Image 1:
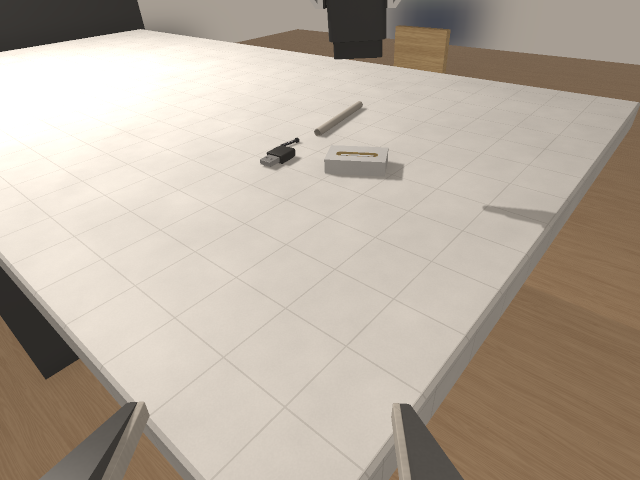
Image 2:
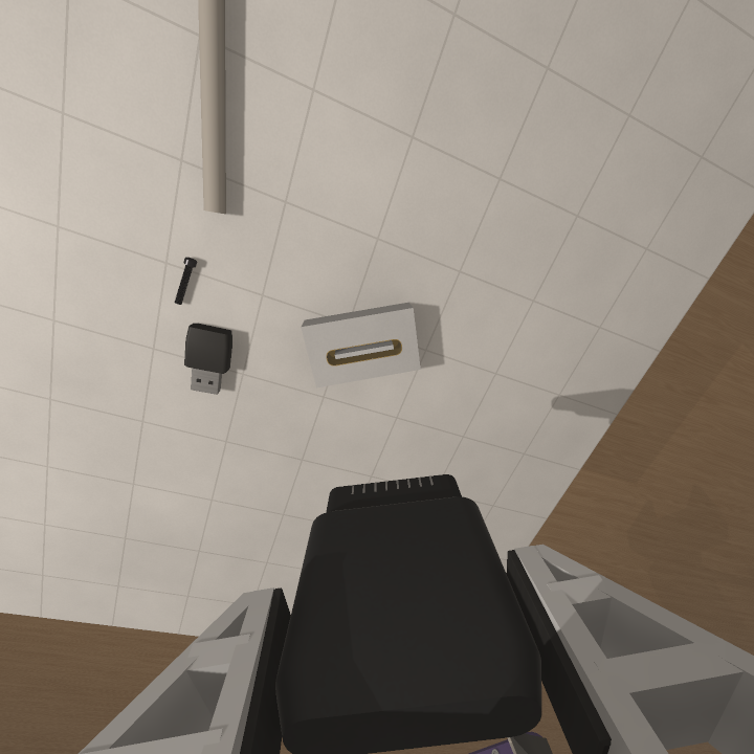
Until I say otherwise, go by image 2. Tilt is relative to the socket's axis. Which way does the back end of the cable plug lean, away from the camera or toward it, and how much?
Toward the camera, 5 degrees.
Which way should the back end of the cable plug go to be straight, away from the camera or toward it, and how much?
Away from the camera, 5 degrees.
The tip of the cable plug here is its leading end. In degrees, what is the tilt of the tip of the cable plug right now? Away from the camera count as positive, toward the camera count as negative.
+5°
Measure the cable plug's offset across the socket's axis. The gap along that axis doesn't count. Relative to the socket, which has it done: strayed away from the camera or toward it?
away
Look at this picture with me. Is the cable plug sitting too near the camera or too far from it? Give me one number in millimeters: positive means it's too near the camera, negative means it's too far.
-12.3 mm
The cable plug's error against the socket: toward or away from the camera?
Away
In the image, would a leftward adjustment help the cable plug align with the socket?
Yes
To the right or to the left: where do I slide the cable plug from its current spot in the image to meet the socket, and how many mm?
To the left, 3.0 mm
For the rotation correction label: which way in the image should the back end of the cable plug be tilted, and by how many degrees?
Right, 3°
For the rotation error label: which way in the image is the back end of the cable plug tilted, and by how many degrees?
Left, 3°
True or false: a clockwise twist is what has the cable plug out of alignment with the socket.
True
